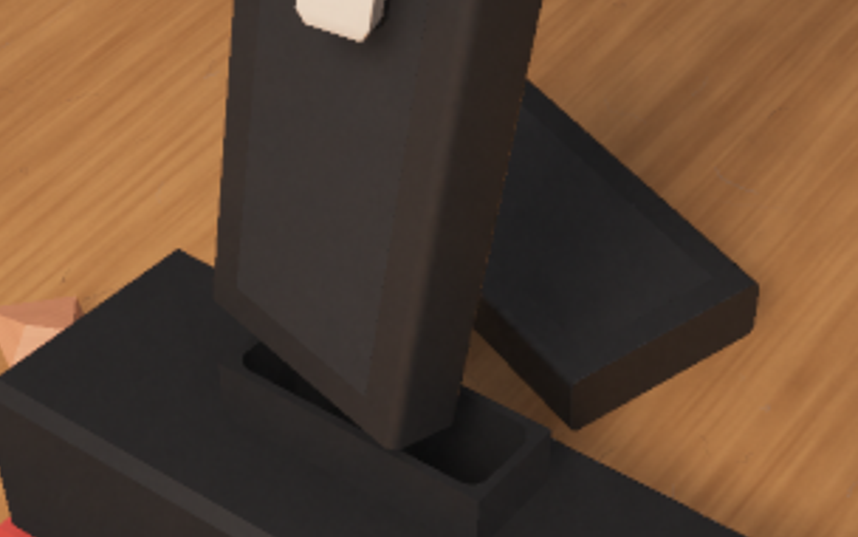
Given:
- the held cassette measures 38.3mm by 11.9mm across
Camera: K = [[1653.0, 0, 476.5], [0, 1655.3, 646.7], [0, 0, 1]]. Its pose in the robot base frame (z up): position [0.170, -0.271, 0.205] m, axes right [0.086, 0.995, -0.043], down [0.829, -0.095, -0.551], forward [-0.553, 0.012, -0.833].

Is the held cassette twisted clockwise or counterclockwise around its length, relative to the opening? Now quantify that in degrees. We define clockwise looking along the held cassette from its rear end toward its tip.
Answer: clockwise, 11.7°
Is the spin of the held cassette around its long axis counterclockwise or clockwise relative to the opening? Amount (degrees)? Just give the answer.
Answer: clockwise, 11.7°
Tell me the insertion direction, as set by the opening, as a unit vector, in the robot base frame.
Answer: [0.11, -0.09, -0.99]
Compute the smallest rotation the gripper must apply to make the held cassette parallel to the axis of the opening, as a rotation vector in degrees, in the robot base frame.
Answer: [8, 2, 1]
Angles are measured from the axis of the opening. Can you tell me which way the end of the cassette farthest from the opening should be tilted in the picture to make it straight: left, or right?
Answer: Left
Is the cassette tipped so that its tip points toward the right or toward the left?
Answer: Its tip points toward the left.
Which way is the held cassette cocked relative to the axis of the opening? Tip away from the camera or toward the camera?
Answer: toward
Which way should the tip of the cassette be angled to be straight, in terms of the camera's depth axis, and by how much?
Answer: Away from the camera, 2.6°
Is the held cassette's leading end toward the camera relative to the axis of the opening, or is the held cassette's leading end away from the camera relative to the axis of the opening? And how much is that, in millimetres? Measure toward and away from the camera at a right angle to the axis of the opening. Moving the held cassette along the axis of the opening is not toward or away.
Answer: away, 5 mm
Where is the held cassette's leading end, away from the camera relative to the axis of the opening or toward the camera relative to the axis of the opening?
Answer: away
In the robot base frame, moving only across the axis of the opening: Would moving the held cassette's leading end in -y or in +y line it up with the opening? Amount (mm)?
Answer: +y, 7 mm
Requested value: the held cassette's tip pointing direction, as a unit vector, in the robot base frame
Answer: [0.14, -0.23, -0.96]
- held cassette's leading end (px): [330, 357]
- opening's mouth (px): [383, 396]
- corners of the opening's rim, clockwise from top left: [233, 362], [298, 310], [537, 431], [476, 490]
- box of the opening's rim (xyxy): [233, 310, 537, 490]
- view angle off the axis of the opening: 48.5°
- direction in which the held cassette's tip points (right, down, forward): [-0.17, 0.67, 0.72]
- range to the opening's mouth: 22.3 cm
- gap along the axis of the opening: 3 mm
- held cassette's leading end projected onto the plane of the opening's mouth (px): [331, 372]
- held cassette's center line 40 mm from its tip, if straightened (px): [319, 86]
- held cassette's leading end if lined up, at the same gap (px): [382, 380]
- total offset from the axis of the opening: 8 mm
